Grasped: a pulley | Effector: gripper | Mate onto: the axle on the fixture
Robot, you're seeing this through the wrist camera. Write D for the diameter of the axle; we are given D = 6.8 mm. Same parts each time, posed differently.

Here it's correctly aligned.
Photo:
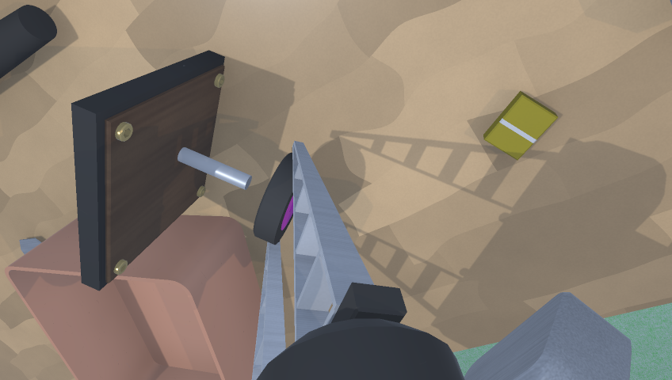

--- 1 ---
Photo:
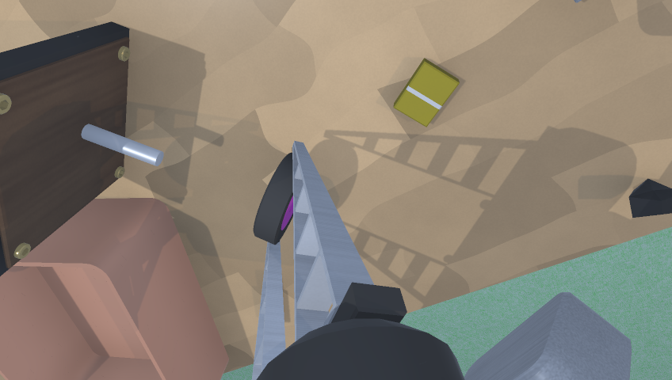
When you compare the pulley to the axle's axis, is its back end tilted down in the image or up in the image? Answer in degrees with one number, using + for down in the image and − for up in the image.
3
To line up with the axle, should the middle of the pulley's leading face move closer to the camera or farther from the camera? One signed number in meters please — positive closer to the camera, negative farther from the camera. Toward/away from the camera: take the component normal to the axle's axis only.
0.001
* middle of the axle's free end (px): (159, 158)
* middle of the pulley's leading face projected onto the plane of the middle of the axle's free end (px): (163, 152)
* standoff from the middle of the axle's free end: 0.051 m

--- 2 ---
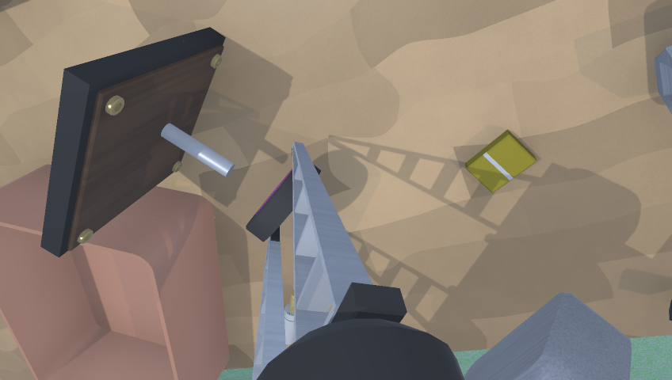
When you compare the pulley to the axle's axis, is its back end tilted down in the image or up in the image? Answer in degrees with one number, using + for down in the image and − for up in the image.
6
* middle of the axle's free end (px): (230, 170)
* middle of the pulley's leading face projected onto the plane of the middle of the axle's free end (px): (233, 165)
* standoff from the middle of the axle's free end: 0.021 m

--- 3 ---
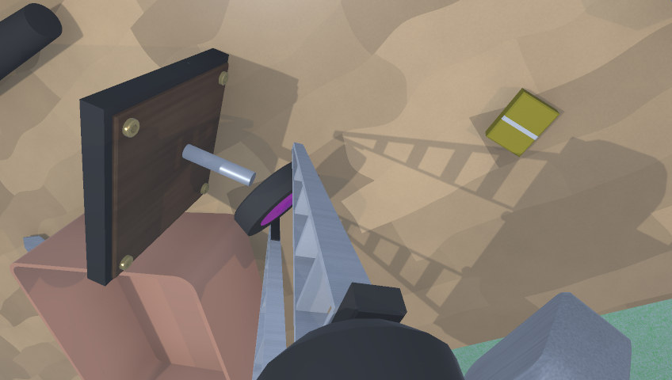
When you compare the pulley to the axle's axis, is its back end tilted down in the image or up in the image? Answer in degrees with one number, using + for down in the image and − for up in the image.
25
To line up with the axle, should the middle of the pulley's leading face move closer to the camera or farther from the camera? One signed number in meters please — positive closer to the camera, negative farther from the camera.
-0.001
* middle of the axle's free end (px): (252, 179)
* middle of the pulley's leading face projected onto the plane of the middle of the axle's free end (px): (251, 180)
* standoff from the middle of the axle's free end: 0.009 m

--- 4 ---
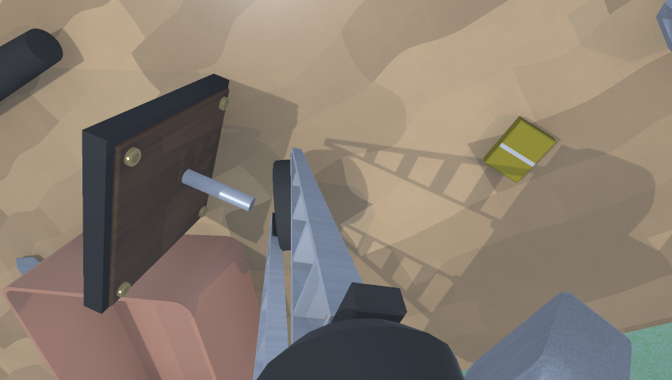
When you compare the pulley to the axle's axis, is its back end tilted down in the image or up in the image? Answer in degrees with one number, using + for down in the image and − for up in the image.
-28
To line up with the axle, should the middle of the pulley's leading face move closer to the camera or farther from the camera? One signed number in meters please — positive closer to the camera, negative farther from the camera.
0.001
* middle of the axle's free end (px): (252, 204)
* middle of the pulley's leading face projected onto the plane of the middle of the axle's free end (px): (256, 196)
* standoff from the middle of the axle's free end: 0.011 m

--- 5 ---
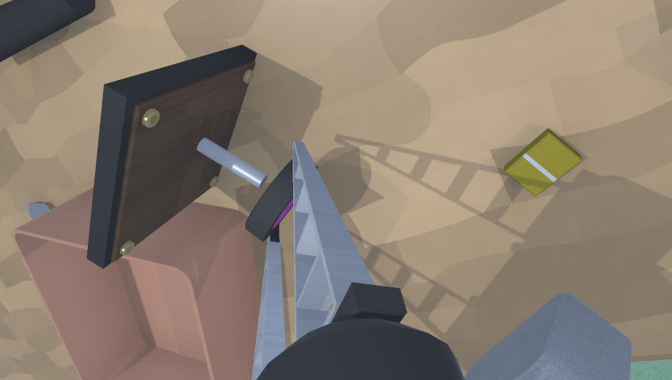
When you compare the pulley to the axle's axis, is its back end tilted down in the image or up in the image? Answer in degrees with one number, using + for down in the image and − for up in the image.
5
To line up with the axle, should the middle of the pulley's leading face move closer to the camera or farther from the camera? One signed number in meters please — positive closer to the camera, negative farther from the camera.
-0.001
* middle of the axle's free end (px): (263, 181)
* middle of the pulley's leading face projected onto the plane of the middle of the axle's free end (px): (261, 184)
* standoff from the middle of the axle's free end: 0.006 m

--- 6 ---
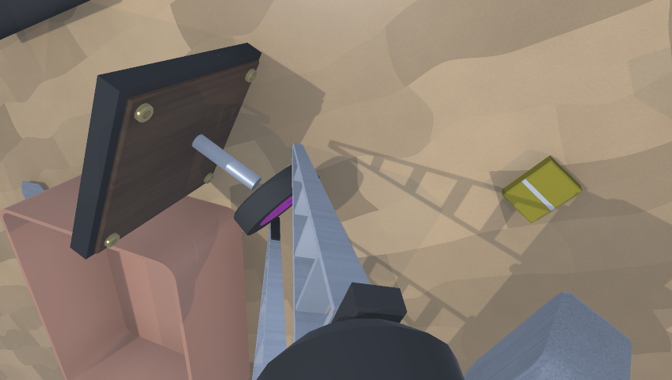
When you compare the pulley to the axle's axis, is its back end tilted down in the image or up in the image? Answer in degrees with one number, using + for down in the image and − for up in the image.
14
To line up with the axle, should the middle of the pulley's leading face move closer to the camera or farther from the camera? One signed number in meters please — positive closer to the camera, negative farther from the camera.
0.003
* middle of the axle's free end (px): (256, 184)
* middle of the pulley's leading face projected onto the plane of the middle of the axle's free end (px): (260, 181)
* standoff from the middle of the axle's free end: 0.005 m
